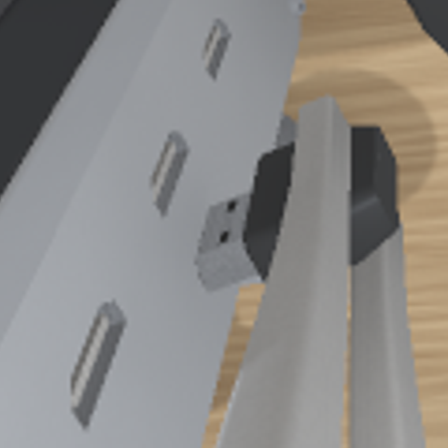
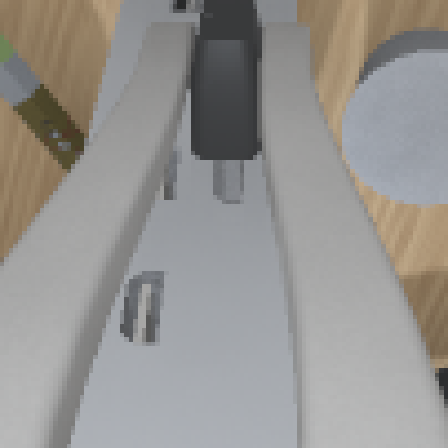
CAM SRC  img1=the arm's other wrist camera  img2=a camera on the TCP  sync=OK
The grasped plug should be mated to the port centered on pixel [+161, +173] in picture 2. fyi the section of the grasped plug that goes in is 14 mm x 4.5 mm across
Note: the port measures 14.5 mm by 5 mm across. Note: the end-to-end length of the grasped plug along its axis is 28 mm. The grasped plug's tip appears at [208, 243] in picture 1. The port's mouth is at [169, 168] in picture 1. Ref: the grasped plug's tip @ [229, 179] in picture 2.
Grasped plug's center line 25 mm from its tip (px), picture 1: [369, 182]
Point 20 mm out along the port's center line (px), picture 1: [294, 123]
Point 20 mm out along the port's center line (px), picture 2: [156, 64]
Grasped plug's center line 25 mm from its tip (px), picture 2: [227, 33]
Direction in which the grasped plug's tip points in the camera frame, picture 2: [0.00, 0.90, 0.43]
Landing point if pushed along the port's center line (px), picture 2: [229, 188]
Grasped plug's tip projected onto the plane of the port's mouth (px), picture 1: [198, 247]
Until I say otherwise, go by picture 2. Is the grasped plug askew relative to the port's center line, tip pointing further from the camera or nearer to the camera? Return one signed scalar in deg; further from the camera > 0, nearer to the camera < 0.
-3.1
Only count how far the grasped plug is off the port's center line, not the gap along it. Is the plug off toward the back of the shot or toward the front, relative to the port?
Toward the front
